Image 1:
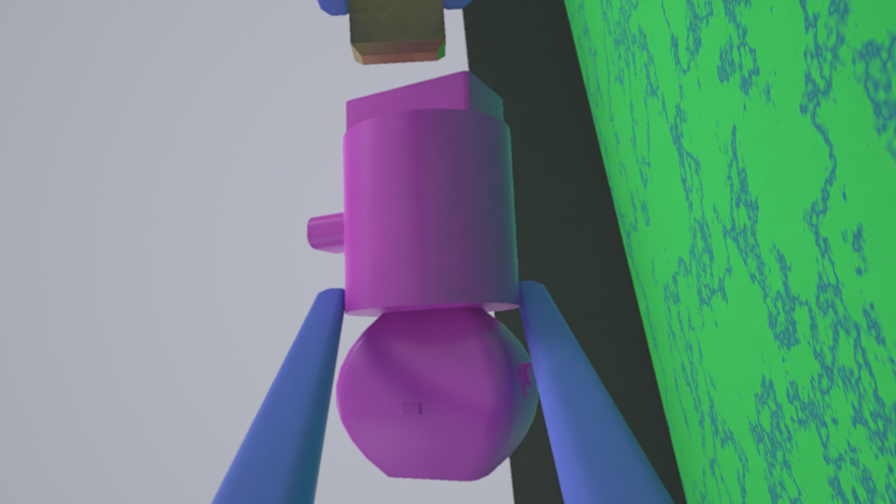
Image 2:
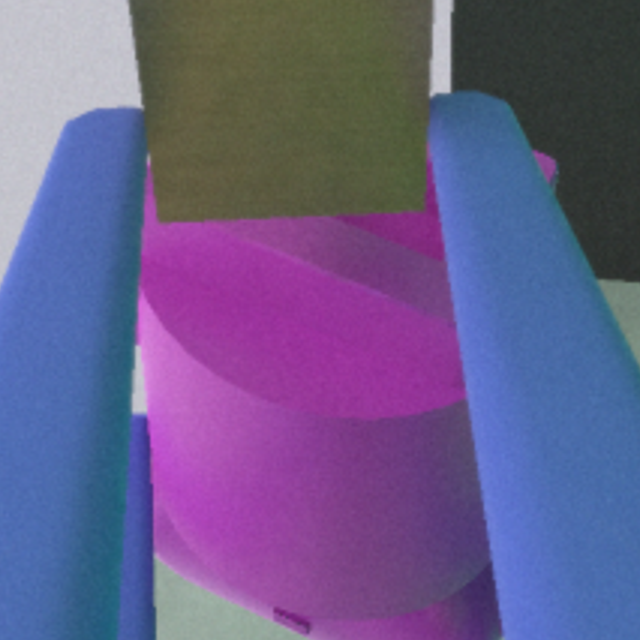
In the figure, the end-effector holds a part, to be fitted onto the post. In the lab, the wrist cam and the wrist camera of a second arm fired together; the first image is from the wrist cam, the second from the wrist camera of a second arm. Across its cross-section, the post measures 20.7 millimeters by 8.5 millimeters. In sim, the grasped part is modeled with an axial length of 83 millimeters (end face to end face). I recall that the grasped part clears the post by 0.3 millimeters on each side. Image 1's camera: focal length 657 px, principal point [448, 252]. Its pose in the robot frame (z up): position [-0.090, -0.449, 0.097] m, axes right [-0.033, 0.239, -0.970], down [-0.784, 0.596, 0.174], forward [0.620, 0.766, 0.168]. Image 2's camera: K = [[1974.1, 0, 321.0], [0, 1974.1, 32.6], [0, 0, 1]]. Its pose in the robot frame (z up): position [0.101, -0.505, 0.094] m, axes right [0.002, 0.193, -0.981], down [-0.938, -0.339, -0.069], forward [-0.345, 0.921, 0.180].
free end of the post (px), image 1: [399, 58]
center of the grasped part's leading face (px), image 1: [424, 100]
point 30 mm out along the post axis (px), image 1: [407, 189]
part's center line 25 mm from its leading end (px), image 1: [428, 206]
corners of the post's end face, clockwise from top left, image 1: [361, 56], [437, 51], [437, 61], [363, 65]
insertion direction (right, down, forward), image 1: [-0.07, -0.99, 0.16]
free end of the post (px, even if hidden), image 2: [290, 188]
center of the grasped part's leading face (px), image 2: [347, 175]
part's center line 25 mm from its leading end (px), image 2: [341, 333]
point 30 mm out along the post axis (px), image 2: [298, 382]
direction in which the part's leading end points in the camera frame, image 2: [0.01, -0.65, -0.76]
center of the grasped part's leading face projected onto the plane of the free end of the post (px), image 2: [347, 121]
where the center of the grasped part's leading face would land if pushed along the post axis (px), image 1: [422, 69]

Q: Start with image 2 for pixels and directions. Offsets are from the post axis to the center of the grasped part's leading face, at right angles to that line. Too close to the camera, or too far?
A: Too far.

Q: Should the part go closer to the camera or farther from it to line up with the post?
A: Closer

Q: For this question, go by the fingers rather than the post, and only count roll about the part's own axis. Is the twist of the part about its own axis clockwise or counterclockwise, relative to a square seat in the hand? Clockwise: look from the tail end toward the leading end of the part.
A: counterclockwise

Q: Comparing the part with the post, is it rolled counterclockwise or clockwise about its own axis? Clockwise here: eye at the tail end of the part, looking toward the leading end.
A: counterclockwise

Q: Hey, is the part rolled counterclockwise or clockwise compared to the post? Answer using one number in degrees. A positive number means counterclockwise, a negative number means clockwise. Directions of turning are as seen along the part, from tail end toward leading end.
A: 29

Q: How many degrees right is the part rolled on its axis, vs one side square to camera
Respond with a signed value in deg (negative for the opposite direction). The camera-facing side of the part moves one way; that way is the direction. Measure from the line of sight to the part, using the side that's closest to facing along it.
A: -24

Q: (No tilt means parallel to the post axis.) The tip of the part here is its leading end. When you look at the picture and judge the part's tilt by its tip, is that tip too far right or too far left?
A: The tip is too far right.

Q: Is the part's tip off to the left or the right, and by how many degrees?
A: The right, 2°

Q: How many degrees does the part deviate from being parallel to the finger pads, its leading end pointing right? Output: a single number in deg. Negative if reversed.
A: 0

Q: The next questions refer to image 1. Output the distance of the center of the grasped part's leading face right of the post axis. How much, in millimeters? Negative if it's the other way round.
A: 5

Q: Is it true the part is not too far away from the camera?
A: No

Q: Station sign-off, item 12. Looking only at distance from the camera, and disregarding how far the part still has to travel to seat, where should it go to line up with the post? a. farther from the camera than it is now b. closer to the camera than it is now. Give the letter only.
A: b
